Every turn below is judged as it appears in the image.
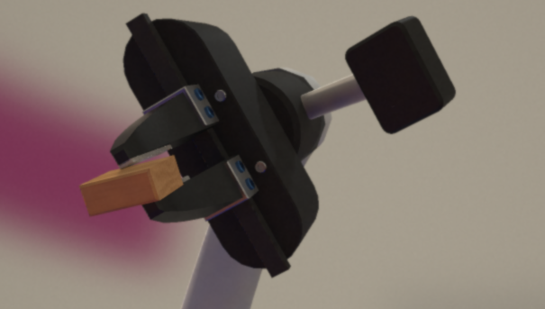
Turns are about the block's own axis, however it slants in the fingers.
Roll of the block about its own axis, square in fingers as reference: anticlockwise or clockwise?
Clockwise

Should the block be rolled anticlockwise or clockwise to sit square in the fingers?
Anticlockwise
